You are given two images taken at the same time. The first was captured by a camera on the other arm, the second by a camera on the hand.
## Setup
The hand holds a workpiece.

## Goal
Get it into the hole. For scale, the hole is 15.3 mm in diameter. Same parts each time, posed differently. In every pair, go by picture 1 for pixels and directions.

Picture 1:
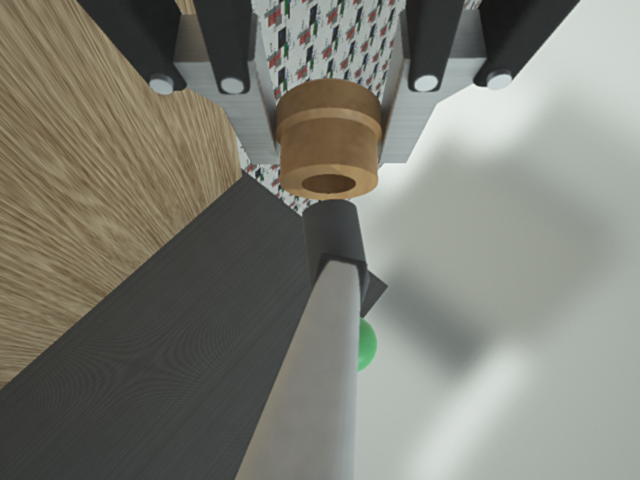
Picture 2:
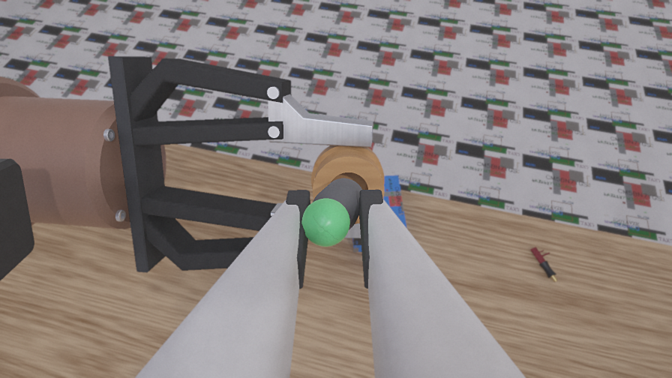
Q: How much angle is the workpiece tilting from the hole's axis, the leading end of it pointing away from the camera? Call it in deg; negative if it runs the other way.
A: 9
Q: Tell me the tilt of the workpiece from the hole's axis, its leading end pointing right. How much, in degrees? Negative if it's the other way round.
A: -7
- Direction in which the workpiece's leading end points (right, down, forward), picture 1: [-0.12, -0.92, 0.37]

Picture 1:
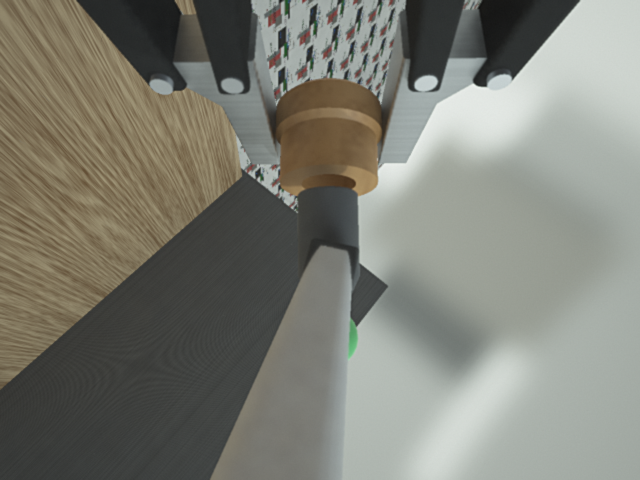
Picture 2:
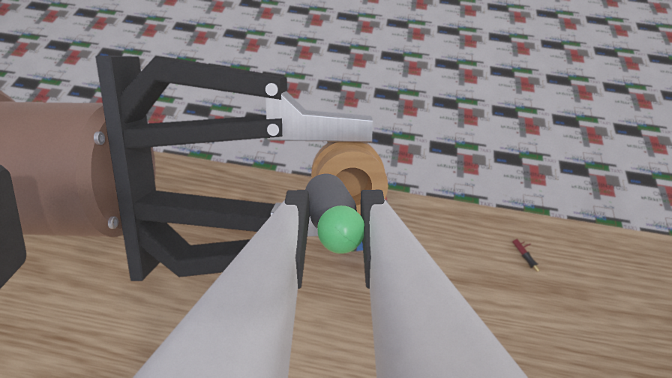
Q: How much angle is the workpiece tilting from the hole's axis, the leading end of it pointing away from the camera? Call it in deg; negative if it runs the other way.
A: -5
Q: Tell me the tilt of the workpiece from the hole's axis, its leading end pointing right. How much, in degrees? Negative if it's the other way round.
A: -1
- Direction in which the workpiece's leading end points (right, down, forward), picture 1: [-0.01, -0.99, 0.13]

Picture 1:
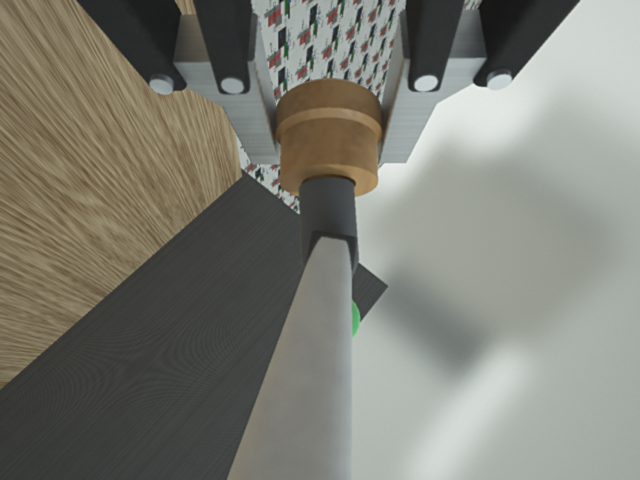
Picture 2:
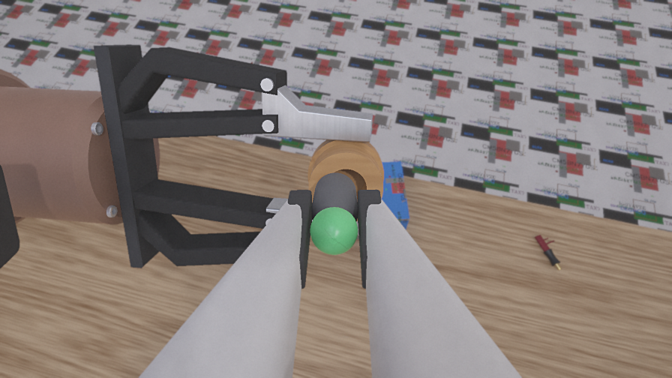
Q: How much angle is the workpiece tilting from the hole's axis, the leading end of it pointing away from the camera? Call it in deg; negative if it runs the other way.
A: -1
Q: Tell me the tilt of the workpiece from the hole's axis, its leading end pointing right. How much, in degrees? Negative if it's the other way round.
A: -3
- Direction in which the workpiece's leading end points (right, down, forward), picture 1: [-0.05, -0.98, 0.21]

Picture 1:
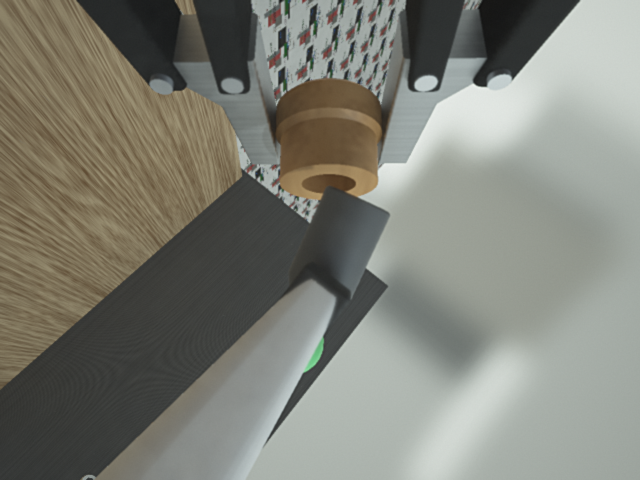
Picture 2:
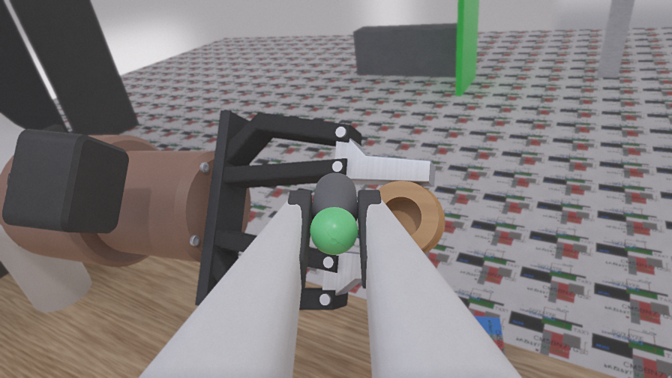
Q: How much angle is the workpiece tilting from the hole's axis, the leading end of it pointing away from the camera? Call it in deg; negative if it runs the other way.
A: -18
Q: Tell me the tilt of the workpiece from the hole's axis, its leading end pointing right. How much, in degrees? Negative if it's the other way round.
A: 25
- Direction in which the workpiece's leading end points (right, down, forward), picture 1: [0.41, -0.91, -0.11]

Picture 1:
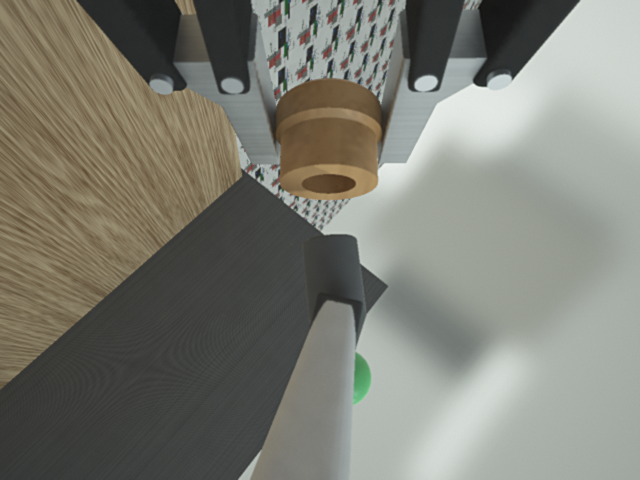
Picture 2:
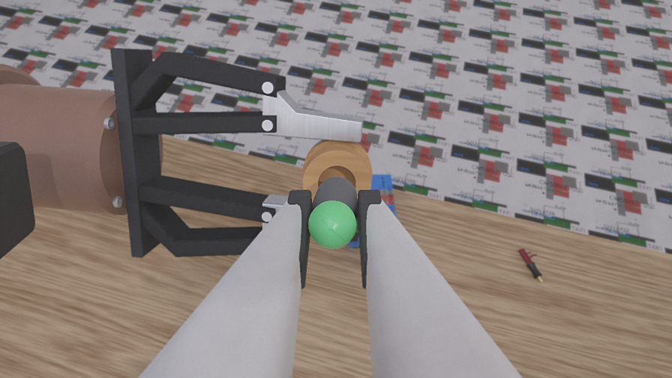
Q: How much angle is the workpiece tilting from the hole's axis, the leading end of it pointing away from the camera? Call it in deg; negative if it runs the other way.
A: 2
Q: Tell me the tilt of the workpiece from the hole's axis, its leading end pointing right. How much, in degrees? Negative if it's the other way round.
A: -6
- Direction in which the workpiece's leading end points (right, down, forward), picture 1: [-0.10, -0.96, 0.25]
